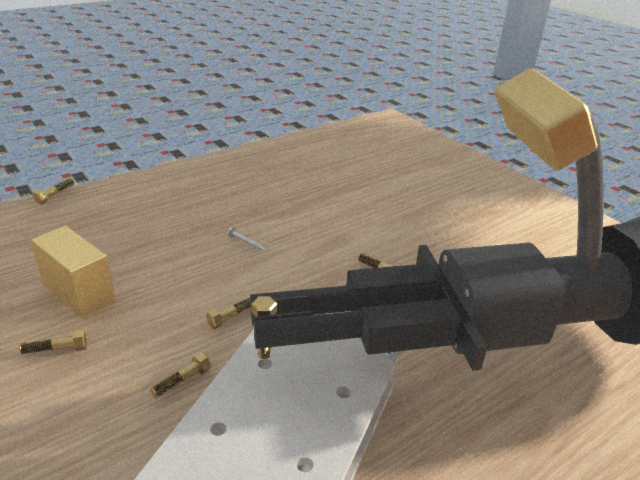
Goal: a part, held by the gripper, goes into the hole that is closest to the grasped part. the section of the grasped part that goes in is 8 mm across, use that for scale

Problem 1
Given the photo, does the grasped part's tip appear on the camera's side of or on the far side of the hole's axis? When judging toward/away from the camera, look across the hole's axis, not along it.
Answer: Camera's side
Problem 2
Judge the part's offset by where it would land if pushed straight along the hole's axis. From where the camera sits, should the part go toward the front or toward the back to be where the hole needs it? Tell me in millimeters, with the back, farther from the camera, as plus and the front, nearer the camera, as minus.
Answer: +4.5 mm
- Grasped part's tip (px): [264, 355]
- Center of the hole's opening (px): [265, 363]
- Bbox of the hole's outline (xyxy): [257, 358, 272, 369]
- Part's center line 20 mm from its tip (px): [264, 330]
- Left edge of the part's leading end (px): [257, 355]
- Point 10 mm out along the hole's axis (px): [264, 352]
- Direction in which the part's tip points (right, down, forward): [-0.05, 0.83, 0.55]
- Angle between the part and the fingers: 89°
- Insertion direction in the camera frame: [-0.04, 0.83, 0.56]
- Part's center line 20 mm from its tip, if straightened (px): [263, 330]
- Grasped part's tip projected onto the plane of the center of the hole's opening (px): [264, 369]
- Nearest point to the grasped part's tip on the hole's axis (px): [264, 350]
